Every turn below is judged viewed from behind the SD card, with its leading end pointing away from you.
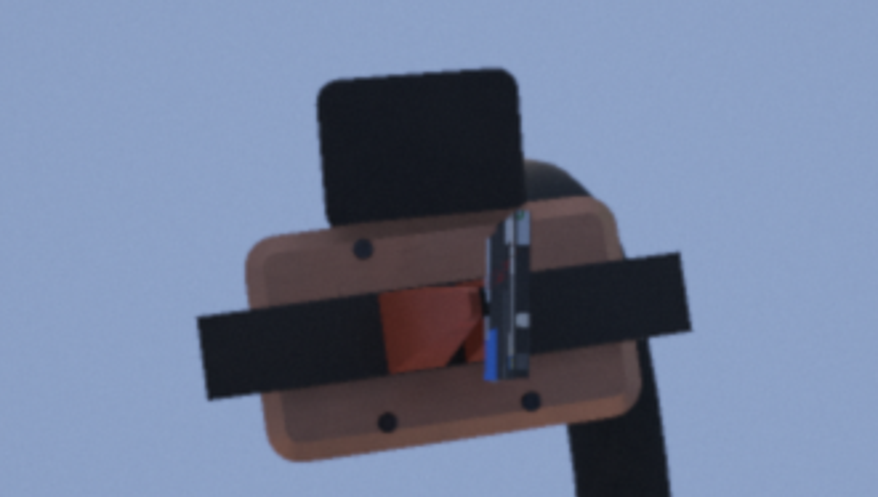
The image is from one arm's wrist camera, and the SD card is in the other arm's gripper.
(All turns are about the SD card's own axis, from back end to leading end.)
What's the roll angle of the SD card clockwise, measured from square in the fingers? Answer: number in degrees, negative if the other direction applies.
-9.2
